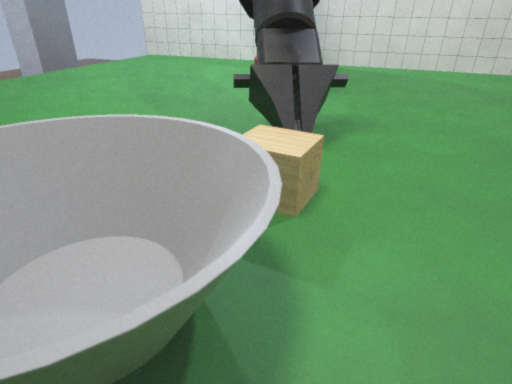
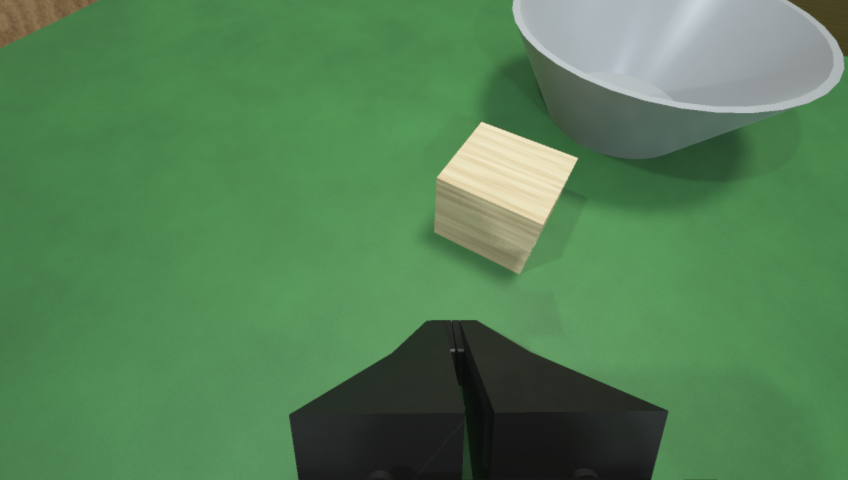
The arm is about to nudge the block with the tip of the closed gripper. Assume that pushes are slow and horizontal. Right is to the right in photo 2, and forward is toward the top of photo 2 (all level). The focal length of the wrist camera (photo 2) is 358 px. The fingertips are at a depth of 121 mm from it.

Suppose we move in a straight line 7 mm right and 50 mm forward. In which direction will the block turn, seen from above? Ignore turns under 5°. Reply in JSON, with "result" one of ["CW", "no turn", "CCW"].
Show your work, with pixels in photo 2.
The push goes from (450, 336) to (463, 218).
In photo 2, it goes mostly up.
The center of mass is at (500, 198). Projected to the push's height, it's at (497, 208).
The push's line passes left of the center of mass.
Pushing up, left of the center of mass, turns it clockwise.
Answer: {"result": "CW"}
